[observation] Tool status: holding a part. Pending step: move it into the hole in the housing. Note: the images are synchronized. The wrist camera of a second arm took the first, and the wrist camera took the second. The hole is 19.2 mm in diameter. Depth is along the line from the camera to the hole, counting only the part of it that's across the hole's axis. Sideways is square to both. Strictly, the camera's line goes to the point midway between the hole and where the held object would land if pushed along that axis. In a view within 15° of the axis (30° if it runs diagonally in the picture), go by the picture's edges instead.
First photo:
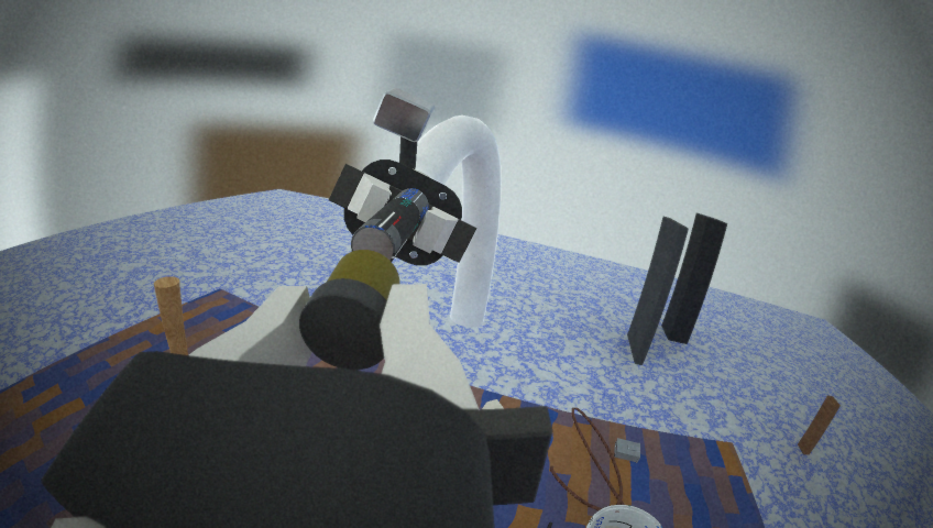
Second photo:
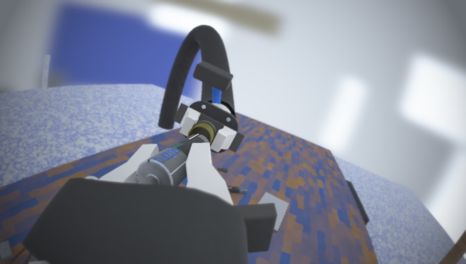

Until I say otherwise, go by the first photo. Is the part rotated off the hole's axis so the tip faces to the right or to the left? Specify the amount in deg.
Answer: Left, 7°

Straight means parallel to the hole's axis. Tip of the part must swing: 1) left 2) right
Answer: 2
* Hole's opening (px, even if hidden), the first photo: [367, 279]
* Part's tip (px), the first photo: [372, 248]
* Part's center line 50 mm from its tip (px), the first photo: [405, 212]
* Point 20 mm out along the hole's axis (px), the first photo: [379, 253]
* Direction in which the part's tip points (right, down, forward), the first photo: [-0.10, 0.40, -0.91]
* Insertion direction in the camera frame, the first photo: [0.02, 0.45, -0.89]
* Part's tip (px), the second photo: [198, 146]
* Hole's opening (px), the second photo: [199, 137]
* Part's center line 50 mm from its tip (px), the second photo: [168, 168]
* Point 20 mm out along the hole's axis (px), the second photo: [194, 142]
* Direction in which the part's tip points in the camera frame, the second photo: [0.11, -0.15, 0.98]
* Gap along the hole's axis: 24 mm
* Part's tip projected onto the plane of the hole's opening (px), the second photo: [203, 139]
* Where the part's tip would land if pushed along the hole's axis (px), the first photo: [356, 279]

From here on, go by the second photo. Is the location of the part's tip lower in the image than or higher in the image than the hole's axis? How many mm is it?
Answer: Lower, 1 mm

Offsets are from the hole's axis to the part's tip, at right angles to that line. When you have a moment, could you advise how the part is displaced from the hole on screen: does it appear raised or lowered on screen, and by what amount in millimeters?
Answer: Lowered, 1 mm
